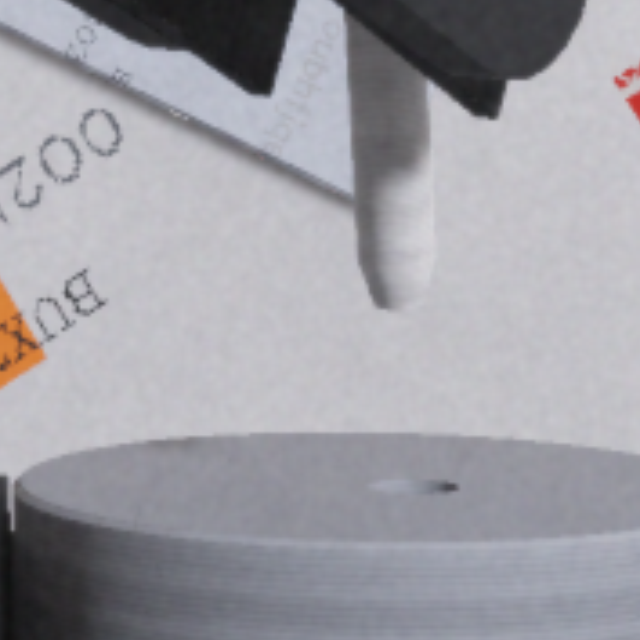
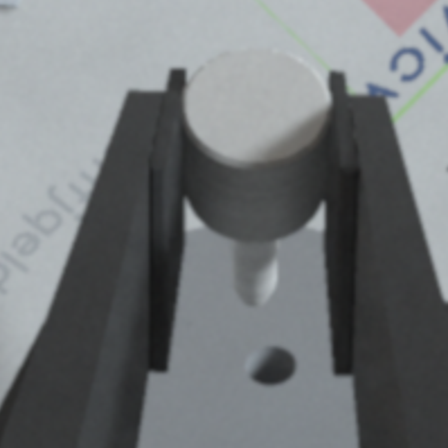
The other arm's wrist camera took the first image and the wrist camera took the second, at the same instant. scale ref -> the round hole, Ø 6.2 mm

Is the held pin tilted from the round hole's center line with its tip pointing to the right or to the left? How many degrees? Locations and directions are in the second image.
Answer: Left, 3°
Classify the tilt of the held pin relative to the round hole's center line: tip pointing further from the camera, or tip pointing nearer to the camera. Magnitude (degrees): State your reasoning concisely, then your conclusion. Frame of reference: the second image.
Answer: Tip at [253, 294]
30 mm back along its center line: [255, 140]
If it were straight, that would be at [237, 90]
The difference has a component of 44.2 px nearer to the camera
At about 6.1 px/mm, that's 44.2 / 6.1 = 7.2 mm
Its tail end leans asin(7.2 / 30) = 14° that way, so its tip points further from the camera
Answer: Further, 14°
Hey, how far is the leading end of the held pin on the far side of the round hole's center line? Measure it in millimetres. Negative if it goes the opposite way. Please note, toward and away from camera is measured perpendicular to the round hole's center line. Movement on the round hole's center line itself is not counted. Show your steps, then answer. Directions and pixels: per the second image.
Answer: The second image: tip at [253, 294], round hole at [271, 365]
The first image: tip at [398, 302], round hole at [413, 486]
Let g be the gap along the axis, d the offset away from the second image's camera, and s the offset to the right in the second image
s ≈ -1.4 mm
In the second image it looks 8.1 mm out along the axis: 0.67 g + 0.74 d = 8.1
In the first image it looks 12.0 mm out along the axis: 0.99 g + 0.14 d - 0.07 s = 12.0
Solving: g = 12.0 mm, d = 0.1 mm
Answer: +0.1
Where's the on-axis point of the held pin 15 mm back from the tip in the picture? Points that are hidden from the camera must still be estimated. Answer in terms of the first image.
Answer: [387, 78]
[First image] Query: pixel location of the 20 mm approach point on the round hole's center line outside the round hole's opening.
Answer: [419, 181]
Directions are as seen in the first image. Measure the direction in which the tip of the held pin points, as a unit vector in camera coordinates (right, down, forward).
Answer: [0.05, 0.95, 0.31]
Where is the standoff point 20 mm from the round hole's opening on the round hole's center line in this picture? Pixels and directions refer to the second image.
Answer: [262, 243]
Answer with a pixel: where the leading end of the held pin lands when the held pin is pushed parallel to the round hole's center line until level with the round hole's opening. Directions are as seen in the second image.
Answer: [259, 365]
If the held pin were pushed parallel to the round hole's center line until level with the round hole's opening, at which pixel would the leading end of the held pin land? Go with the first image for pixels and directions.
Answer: [394, 484]
